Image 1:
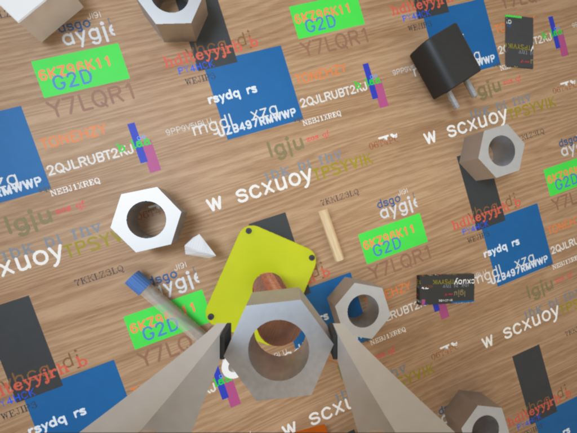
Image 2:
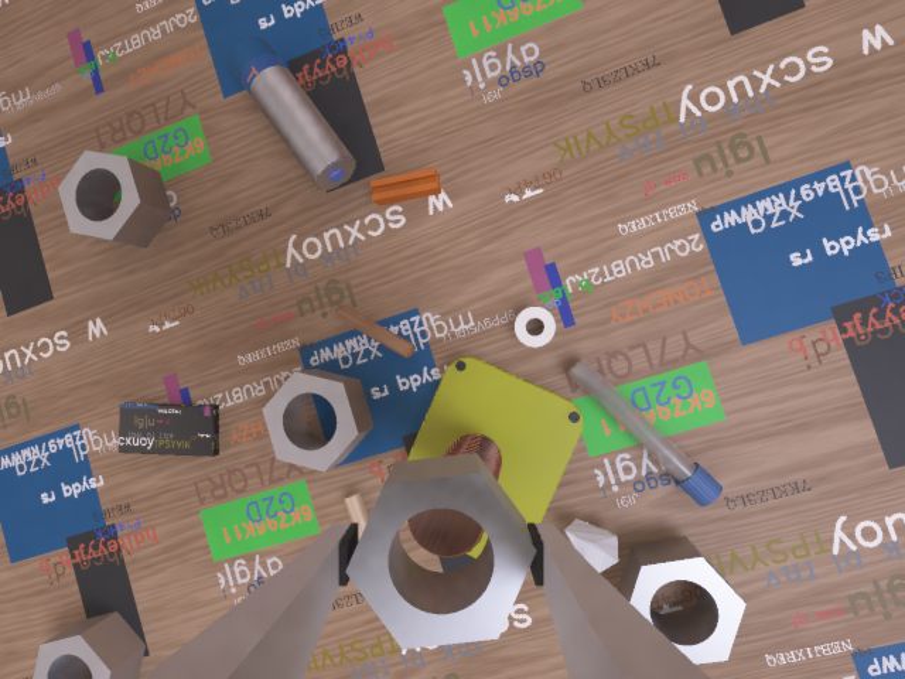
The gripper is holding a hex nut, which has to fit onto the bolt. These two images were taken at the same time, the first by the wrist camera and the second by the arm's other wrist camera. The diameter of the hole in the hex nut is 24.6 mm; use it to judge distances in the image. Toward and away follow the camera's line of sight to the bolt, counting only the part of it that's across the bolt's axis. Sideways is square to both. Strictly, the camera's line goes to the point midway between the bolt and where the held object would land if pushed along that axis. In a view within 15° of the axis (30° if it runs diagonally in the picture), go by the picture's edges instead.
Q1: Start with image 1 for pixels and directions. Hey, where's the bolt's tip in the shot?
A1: x=280, y=323

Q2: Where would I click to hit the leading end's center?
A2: x=280, y=330

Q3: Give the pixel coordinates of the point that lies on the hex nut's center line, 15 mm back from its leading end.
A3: x=279, y=344

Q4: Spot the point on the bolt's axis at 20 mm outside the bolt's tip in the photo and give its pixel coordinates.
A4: x=286, y=341

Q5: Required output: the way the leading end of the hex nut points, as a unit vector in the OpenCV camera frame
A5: [0.00, 0.00, 1.00]

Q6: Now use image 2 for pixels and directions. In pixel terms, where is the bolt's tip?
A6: x=445, y=517

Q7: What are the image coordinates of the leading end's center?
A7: x=443, y=527

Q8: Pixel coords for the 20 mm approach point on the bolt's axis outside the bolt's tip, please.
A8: x=430, y=546

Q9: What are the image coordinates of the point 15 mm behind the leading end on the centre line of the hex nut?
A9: x=441, y=551

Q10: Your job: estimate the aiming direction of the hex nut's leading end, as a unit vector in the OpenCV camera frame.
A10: [0.00, 0.00, 1.00]

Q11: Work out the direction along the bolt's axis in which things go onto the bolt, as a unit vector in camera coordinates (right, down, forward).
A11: [0.16, 0.01, 0.99]

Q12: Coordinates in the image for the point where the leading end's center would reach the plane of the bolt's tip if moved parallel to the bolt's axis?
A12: x=448, y=518

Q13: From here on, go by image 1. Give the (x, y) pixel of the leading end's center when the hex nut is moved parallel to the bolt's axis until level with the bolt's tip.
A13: x=278, y=324

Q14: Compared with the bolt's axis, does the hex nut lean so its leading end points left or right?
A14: right

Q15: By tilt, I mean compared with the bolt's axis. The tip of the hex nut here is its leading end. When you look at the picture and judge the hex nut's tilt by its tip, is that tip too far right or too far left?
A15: The tip is too far right.

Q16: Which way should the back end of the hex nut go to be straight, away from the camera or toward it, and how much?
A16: Away from the camera, 3 degrees.

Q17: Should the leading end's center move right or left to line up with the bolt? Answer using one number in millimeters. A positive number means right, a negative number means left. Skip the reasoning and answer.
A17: 0.9

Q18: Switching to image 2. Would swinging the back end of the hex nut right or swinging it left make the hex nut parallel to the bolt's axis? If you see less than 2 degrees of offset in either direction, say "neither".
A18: left

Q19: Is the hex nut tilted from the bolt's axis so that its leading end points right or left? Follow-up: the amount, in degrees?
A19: left, 8 degrees

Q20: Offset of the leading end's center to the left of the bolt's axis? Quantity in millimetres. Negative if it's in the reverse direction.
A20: -0.8

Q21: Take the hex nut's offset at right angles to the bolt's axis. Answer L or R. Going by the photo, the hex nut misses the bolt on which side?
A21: R
